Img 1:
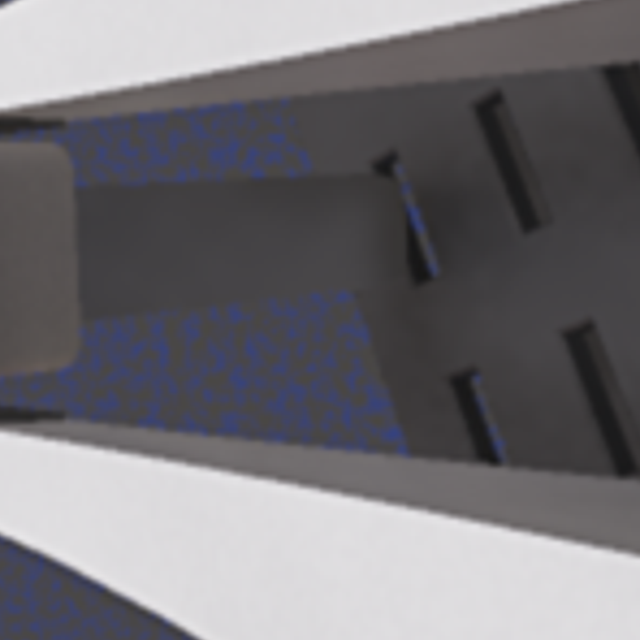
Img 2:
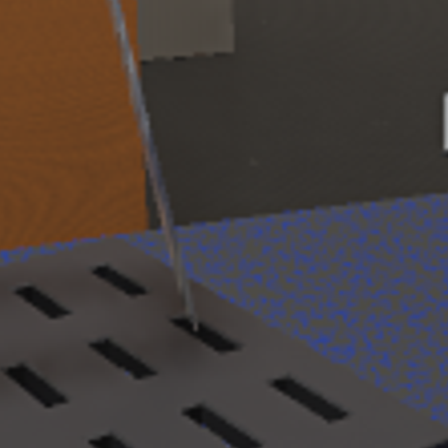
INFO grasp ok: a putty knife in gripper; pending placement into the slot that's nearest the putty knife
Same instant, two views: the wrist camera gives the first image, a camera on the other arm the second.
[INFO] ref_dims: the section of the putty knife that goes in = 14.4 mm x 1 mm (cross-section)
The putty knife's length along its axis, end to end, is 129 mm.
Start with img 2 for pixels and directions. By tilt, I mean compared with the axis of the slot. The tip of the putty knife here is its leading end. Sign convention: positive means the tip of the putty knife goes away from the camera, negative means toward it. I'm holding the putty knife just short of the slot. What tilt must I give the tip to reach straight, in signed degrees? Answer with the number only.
2

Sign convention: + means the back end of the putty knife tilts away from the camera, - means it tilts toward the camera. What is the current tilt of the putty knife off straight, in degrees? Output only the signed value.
+2

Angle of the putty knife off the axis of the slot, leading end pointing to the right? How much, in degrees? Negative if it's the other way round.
11

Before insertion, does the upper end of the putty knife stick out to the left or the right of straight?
left

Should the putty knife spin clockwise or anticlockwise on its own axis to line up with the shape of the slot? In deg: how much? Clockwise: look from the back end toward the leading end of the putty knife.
Anticlockwise, 23°

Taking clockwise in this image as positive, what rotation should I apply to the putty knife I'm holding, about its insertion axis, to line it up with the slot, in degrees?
-23°

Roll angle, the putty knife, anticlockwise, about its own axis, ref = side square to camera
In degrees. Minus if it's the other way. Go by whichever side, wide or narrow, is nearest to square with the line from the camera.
4

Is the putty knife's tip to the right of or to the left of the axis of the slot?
Left

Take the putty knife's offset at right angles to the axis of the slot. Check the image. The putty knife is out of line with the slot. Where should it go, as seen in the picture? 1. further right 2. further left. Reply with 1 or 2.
1

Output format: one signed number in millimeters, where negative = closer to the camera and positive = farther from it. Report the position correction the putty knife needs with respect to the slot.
-1.1

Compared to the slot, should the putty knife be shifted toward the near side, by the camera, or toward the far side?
Toward the near side, 1.1 mm.
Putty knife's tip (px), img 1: (404, 227)
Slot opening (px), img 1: (402, 217)
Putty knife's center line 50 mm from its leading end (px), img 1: (157, 247)
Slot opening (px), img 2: (204, 332)
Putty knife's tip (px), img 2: (191, 318)
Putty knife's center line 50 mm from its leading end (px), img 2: (122, 40)
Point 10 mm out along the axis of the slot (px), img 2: (202, 278)
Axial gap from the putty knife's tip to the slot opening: 2.1 mm
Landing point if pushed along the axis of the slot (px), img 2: (191, 330)
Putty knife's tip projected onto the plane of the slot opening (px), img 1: (415, 228)
